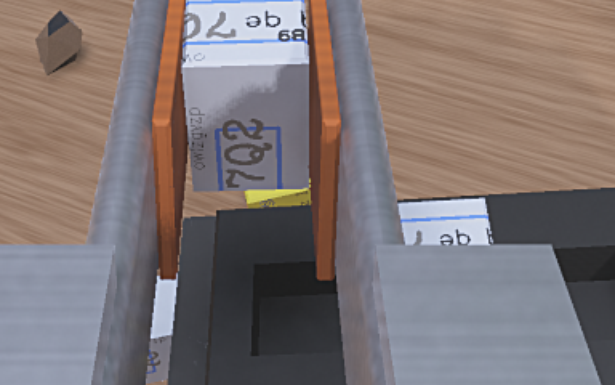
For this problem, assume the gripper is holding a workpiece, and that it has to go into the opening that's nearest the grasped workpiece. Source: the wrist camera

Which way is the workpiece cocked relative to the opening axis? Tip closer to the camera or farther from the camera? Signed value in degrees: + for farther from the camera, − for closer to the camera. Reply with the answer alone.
1
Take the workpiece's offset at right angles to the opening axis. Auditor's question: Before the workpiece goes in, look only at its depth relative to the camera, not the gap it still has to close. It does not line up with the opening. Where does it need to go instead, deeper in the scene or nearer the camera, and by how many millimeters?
Nearer the camera, 0.8 mm
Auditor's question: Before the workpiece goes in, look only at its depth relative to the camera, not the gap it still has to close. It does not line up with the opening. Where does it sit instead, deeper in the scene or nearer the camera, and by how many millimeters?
Deeper in the scene, 0.8 mm
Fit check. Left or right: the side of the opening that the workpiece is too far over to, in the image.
Left
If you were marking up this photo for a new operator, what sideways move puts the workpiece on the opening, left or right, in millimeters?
Right, 4.4 mm
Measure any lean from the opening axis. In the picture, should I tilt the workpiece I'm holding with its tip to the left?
No
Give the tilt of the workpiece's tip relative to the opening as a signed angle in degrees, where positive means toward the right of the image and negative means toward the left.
-5°
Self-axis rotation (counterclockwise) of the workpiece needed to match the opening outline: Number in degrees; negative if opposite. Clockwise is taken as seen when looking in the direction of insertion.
-2
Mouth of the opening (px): (305, 305)
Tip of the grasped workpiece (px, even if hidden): (250, 149)
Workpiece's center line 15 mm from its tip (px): (247, 70)
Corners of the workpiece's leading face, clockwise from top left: (200, 113), (300, 111), (305, 188), (197, 191)
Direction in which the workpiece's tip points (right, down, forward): [0.03, 0.79, 0.61]
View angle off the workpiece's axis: 43°
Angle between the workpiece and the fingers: 79°
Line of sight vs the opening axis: 36°
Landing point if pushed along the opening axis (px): (277, 305)
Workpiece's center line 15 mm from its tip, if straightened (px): (237, 70)
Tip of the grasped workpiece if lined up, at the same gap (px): (282, 149)
